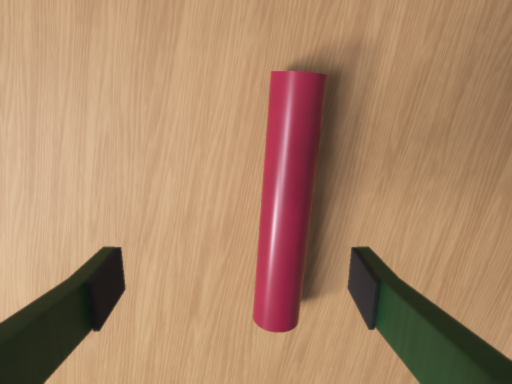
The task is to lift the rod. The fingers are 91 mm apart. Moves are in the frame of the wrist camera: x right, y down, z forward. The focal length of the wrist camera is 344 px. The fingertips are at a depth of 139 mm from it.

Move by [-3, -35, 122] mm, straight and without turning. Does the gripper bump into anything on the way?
Yes.
